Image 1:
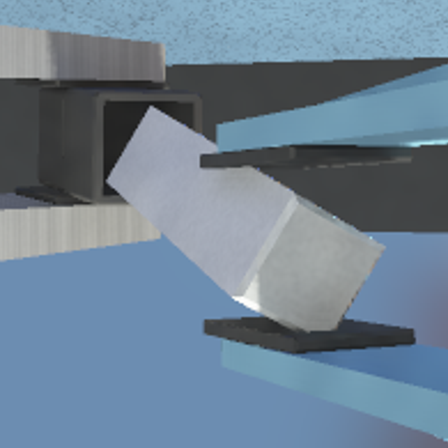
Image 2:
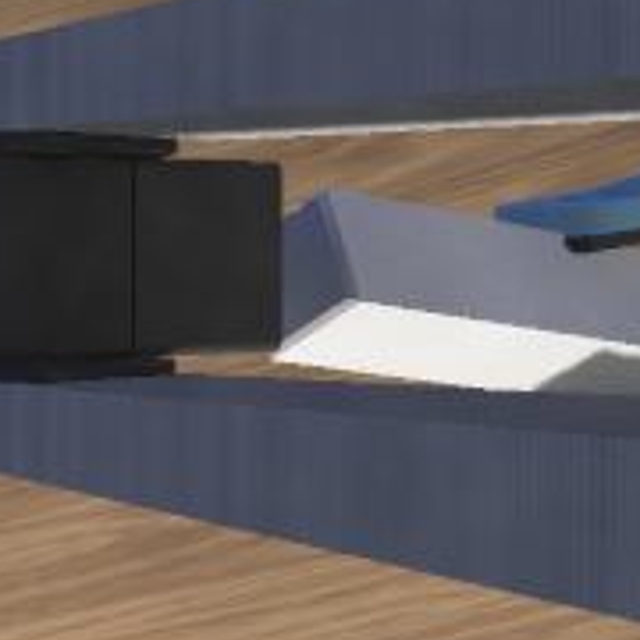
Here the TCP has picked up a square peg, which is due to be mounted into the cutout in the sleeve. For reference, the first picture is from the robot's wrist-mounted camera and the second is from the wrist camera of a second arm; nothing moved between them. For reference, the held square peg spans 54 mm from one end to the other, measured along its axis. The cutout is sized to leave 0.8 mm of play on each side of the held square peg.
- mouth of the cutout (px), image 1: (148, 148)
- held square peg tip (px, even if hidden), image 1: (163, 163)
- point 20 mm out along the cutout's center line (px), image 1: (198, 158)
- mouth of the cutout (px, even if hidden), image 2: (218, 257)
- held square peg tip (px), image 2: (293, 273)
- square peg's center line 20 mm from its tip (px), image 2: (447, 298)
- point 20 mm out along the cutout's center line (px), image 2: (373, 257)
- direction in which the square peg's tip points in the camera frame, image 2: [-0.86, -0.12, -0.49]
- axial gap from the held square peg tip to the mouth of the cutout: 8.6 mm
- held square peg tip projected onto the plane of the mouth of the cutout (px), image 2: (224, 273)
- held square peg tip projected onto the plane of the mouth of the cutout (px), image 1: (143, 158)
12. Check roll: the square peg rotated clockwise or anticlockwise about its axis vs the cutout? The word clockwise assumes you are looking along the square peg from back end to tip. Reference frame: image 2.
clockwise
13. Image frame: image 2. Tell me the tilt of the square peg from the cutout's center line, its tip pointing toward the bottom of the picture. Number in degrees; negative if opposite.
-7
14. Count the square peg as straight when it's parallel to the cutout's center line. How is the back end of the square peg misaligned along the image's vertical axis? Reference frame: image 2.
Tilted down
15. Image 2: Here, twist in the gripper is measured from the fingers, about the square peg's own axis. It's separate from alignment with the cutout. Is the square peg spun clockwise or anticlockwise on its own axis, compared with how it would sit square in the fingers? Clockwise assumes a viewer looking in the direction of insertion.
clockwise
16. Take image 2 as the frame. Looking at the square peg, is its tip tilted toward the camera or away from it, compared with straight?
away
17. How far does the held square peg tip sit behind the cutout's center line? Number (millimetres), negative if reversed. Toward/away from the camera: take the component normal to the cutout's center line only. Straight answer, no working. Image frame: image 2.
-0.8
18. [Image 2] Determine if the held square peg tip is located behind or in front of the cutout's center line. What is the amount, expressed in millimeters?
0.8 mm in front
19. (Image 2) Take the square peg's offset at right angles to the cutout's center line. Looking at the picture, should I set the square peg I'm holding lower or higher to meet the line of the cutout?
higher
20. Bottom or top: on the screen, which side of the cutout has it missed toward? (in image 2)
bottom
